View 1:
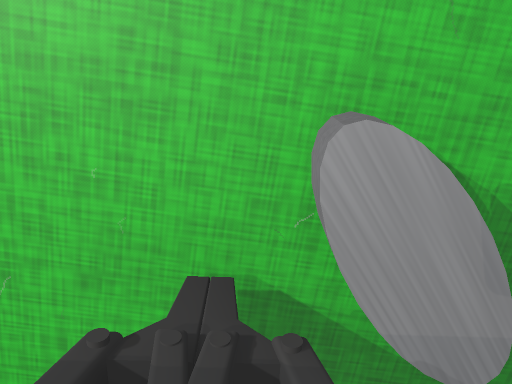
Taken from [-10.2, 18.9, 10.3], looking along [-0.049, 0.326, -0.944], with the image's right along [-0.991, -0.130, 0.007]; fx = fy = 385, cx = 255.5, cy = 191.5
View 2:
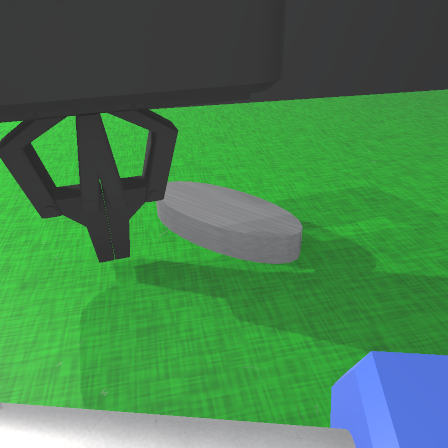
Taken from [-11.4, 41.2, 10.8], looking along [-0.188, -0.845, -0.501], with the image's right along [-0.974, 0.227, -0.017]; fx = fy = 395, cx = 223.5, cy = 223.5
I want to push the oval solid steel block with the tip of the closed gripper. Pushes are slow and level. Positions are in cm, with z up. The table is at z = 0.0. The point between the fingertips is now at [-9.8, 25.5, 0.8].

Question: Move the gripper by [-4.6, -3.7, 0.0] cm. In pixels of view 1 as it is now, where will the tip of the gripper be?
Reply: [399, 194]

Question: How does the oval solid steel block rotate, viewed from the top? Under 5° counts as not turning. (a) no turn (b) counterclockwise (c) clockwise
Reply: c
